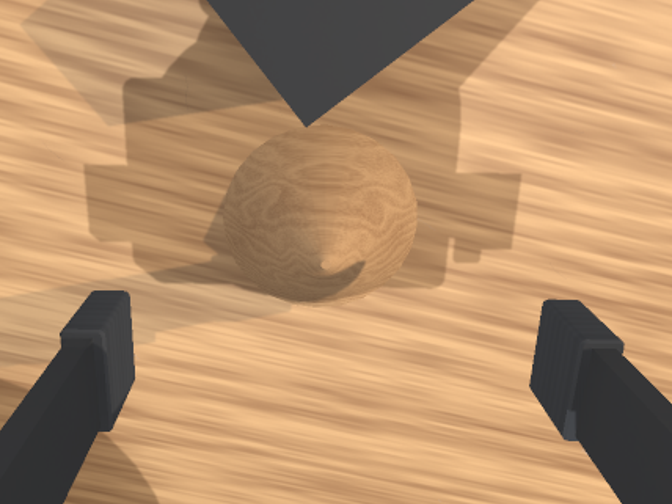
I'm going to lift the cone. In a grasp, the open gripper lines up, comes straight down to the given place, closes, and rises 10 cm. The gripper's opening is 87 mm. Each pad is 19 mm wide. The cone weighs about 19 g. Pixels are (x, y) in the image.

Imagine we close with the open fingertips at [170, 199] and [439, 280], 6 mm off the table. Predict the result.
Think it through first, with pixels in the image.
Way in: clear.
The fingers overlap it by 25 mm from their tips.
They meet a corner or a slope.
That's too steep for friction to hold.
Answer: It slips out of the fingers as they lift.
